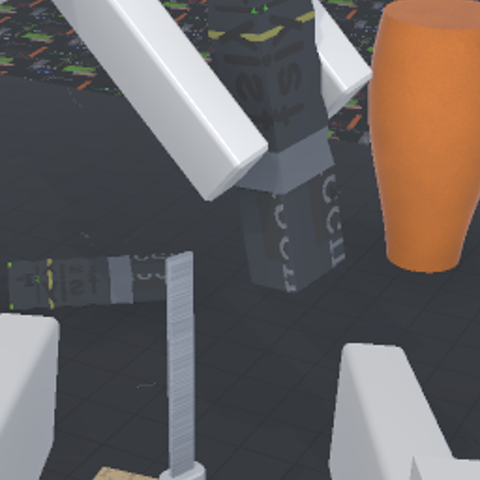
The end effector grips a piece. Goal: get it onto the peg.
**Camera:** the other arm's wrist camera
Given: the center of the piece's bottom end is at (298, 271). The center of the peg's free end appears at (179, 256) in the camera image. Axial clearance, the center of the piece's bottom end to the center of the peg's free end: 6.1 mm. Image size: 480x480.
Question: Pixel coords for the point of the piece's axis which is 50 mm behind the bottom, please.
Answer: (259, 2)
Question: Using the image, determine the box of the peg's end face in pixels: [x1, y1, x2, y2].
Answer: [166, 251, 193, 261]
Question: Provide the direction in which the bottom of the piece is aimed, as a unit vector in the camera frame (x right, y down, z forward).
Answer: [0.14, 0.88, 0.46]
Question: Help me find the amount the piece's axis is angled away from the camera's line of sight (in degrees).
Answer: 65 deg
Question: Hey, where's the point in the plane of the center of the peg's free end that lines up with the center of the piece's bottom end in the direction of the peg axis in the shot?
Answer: (297, 300)
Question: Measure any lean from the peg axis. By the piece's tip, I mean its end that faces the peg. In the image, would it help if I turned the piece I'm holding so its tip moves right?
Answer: No
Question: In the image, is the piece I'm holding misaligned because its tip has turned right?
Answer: Yes
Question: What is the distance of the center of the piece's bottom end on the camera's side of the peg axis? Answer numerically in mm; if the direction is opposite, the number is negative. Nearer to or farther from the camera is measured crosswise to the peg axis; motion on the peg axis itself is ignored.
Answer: 18
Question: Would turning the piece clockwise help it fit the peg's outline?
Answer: Yes.
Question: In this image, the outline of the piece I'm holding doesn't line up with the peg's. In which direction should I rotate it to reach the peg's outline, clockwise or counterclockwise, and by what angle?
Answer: Clockwise, 10°.
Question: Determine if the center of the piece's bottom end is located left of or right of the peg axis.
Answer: right
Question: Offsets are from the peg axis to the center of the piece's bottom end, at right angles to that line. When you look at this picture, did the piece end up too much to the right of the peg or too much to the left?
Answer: right
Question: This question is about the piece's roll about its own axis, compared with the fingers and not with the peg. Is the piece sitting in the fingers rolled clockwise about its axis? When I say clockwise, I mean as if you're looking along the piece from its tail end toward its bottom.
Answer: no
